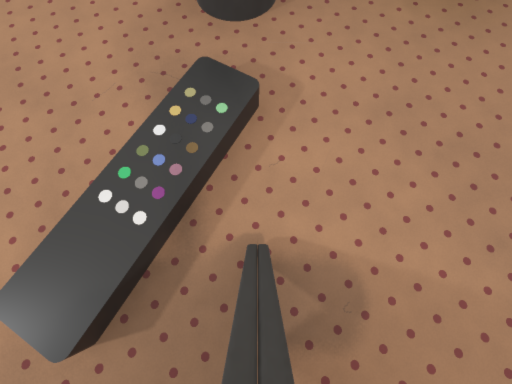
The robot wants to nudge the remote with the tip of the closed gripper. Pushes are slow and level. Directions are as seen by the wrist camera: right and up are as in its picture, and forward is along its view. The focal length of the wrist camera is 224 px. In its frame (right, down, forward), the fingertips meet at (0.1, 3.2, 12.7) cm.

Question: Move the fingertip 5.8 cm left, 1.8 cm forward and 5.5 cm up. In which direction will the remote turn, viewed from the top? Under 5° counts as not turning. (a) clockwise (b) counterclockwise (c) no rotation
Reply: b

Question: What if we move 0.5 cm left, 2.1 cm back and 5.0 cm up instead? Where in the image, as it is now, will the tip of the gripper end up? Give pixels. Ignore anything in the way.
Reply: (246, 154)
